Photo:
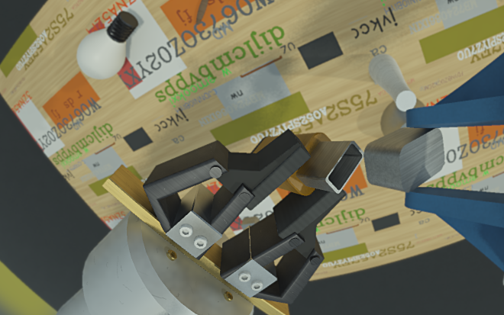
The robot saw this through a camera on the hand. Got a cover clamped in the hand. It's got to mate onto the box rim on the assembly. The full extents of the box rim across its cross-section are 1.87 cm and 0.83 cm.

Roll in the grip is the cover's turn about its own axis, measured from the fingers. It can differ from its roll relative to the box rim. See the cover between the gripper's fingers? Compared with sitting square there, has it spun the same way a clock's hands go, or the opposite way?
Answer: It has spun the opposite way to a clock's hands, by 18°.
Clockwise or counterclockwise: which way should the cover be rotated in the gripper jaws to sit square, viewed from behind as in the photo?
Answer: Clockwise
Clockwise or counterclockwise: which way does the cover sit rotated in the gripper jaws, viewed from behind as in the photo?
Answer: Counterclockwise
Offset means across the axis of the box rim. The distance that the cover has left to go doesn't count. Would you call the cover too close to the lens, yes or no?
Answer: No
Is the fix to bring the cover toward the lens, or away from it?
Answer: Toward the lens, 6.9 mm.
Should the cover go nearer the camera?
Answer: Yes
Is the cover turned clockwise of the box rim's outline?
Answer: Yes.
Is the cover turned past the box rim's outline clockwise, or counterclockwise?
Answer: clockwise
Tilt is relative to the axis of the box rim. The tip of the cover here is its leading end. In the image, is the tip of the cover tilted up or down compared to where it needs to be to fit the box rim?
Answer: up
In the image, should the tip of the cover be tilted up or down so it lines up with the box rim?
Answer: down
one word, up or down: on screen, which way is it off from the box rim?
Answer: up
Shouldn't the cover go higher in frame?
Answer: No
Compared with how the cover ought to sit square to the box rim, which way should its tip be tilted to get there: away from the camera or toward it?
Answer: Away from the camera
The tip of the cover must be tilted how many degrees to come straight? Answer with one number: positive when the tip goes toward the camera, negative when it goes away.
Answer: -4°
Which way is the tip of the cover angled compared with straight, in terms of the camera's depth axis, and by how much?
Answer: Toward the camera, 4°
